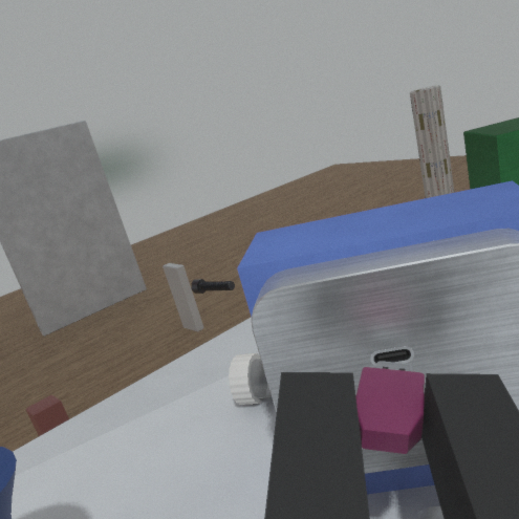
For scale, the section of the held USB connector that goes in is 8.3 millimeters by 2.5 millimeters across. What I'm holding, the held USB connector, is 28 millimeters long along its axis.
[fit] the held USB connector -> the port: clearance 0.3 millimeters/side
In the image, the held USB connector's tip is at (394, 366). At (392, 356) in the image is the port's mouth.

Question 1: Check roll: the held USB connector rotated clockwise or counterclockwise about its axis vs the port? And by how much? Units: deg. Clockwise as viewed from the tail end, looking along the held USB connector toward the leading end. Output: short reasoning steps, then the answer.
Across its leading end, its midline runs from (376, 364) to (412, 368)
Matched to the port, that would run from (376, 368) to (412, 364)
So it's rolled about 13° clockwise
=> clockwise, 13°

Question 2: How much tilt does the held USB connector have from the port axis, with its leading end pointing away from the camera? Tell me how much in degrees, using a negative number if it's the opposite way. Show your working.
Leading end at (394, 366)
20 mm back along its center line: (388, 415)
If it were straight, that would be at (401, 418)
The difference has a component of 3.3 px toward the camera
At about 4.35 px/mm, that's 3.3 / 4.35 = 0.8 mm
Its tail end leans asin(0.8 / 20) = 2° that way, so its leading end points away from the camera
=> +2

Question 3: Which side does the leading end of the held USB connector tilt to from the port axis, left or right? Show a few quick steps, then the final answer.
Leading end at (394, 366)
20 mm back along its center line: (388, 415)
If it were straight, that would be at (401, 418)
The difference has a component of 13.1 px left
At about 5.2 px/mm, that's 13.1 / 5.2 = 2.5 mm
Its tail end leans asin(2.5 / 20) = 7° that way, so its leading end points right
=> right

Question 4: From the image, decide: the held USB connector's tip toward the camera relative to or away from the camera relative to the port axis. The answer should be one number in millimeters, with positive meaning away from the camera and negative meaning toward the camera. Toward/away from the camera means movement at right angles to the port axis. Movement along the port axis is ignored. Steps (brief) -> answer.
Leading end at (394, 366), port at (392, 356)
Gap along the axis ≈ 5.1 mm
Pushed straight in, it lands at (392, 355)
Its miss has a component of 0.7 px toward the camera
Scale that way ≈ 3.77 px/mm
Offset = 0.7 / 3.77 = 0.2 mm
=> -0.2

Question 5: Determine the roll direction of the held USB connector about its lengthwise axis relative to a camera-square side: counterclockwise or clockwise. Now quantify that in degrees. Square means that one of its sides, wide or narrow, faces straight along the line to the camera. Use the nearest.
counterclockwise, 3°

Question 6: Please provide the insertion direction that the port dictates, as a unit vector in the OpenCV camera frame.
[0.05, -0.39, 0.92]

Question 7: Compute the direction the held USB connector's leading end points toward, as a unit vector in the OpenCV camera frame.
[0.18, -0.37, 0.91]
